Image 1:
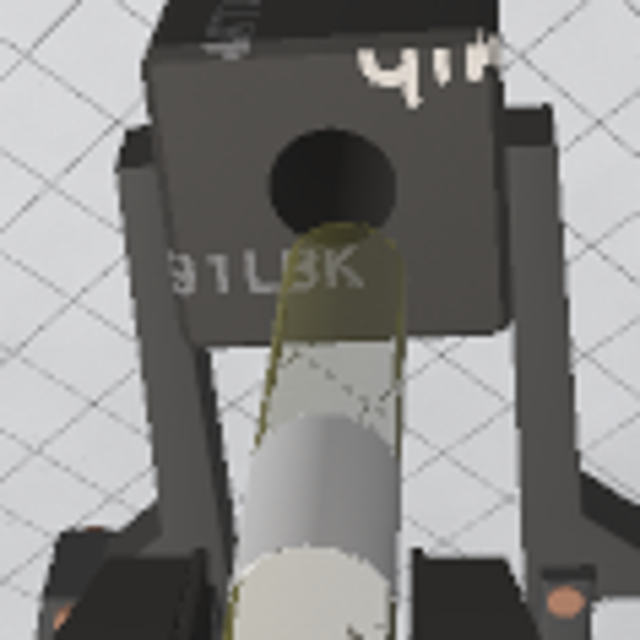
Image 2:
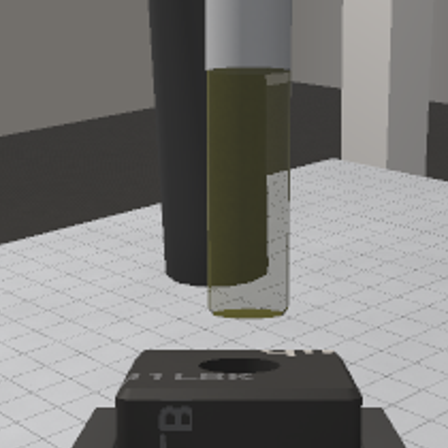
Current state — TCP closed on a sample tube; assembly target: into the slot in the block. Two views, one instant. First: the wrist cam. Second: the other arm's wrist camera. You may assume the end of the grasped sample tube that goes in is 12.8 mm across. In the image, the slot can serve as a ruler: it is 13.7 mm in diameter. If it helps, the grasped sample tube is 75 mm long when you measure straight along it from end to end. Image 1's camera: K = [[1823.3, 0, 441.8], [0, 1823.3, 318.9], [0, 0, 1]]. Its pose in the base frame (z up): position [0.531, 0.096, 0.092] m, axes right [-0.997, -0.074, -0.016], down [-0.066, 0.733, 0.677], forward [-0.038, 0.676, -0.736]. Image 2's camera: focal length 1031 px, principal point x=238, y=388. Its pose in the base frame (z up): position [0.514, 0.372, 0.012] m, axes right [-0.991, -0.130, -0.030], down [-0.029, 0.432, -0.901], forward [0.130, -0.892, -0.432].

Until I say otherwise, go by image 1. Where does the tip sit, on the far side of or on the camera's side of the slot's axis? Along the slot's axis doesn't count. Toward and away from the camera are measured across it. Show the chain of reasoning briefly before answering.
Image 1: tip at x=346, y=274, slot at x=332, y=188
Image 2: tip at x=248, y=313, slot at x=239, y=365
Let g be the gap along the axis, d the offset away from image 1's camera, and s the offset to the right in image 1
s ≈ 2.4 mm
In image 1 it looks 8.6 mm out along the axis: 0.43 g + 0.9 d - 0.01 s = 8.6
In image 2 it looks 8.3 mm out along the axis: 0.98 g - 0.19 d - 0.03 s = 8.3
Solving: g = 9.5 mm, d = 5.0 mm
Answer: far side
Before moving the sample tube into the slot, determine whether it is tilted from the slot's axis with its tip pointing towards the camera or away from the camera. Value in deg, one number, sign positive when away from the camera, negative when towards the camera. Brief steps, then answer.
If it were straight, the sample tube would be seen about 28° from end-on
It's seen about 28° from end-on
Its back end leans 28 - 28 = 0°
Answer: 0
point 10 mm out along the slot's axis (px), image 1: x=327, y=230
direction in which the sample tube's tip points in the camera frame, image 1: [0.00, -0.49, 0.87]
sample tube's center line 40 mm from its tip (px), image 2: x=248, y=51
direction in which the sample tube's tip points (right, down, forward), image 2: [0.00, 0.98, 0.21]
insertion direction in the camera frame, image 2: [0.00, 0.98, 0.21]
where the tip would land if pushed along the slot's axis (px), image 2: x=248, y=371
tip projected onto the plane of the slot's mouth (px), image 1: x=350, y=233
